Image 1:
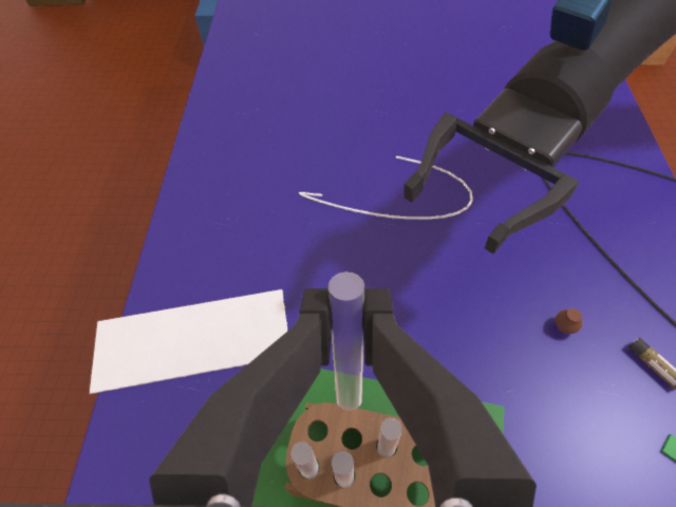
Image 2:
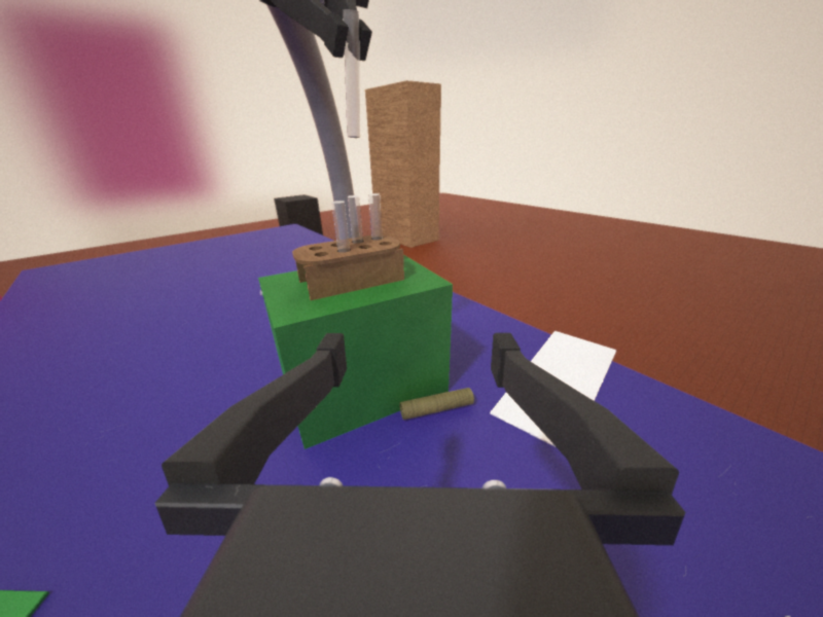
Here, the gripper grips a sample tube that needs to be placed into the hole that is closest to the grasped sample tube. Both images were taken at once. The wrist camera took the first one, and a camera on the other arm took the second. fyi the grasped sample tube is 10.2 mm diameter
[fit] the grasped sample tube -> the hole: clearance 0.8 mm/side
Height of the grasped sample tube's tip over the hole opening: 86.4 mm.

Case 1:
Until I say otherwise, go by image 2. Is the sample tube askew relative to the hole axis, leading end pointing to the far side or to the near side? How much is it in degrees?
Far side, 8°

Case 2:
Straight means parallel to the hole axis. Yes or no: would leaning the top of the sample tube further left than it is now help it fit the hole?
yes

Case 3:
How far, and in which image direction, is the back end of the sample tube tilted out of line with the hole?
4° to the right

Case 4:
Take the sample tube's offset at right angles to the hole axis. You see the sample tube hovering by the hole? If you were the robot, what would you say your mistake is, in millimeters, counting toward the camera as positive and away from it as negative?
-3.3 mm

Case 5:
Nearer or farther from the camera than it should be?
farther
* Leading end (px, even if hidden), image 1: (349, 399)
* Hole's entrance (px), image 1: (351, 438)
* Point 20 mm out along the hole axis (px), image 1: (351, 429)
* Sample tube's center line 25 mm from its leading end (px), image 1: (348, 369)
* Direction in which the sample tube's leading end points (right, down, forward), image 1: [0.03, 0.67, 0.74]
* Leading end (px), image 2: (353, 137)
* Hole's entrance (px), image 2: (365, 246)
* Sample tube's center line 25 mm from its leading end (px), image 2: (352, 98)
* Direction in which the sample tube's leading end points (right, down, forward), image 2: [-0.08, 0.82, 0.57]
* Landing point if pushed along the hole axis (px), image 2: (363, 245)
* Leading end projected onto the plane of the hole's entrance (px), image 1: (351, 445)
